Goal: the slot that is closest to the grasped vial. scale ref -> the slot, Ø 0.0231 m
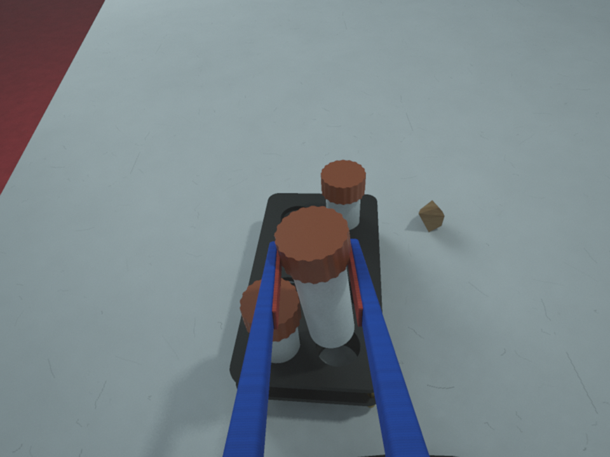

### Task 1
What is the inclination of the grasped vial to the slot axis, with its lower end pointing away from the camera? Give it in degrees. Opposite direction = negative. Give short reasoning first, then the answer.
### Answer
If it were straight, the grasped vial would be seen about 30° from end-on
It's seen about 30° from end-on
Its rear end leans 30 - 30 = 0°
=> 0
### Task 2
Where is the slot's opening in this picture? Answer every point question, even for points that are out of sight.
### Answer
(338, 345)
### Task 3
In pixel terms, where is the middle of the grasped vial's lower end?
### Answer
(331, 328)
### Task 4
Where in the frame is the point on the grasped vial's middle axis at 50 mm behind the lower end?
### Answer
(318, 264)
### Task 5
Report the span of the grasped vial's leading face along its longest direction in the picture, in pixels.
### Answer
41 px
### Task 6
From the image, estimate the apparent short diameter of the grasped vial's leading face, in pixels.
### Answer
36 px
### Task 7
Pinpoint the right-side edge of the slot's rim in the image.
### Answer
(360, 345)
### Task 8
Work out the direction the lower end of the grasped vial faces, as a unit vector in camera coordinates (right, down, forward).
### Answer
[0.15, 0.68, 0.71]
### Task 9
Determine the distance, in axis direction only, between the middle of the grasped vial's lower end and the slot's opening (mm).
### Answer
17.6 mm
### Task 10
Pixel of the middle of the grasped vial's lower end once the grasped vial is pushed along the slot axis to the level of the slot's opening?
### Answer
(332, 345)
